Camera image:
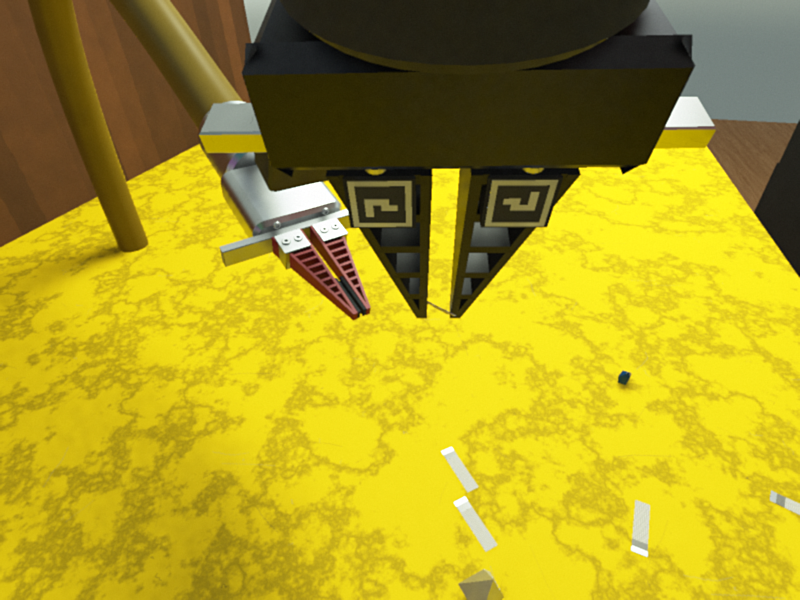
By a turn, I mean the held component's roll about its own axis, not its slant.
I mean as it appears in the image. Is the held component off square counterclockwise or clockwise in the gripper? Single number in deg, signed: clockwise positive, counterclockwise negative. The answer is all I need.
27

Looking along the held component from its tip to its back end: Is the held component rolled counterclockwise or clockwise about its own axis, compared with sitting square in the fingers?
Counterclockwise
